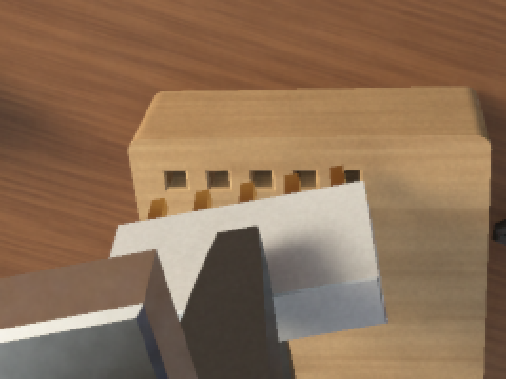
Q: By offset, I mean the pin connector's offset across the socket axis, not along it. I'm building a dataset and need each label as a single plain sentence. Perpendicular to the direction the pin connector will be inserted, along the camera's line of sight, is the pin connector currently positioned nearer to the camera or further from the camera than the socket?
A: It is positioned nearer to the camera.

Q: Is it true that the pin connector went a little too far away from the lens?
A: No

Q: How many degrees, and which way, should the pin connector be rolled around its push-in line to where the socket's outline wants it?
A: 8° clockwise.

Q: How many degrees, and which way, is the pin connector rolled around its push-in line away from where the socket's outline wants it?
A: 8° counterclockwise.

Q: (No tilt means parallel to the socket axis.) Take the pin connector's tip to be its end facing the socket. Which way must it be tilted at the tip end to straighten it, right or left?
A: right

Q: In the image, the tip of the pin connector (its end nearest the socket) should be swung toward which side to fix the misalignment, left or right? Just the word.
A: right

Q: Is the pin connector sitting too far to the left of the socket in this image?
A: Yes
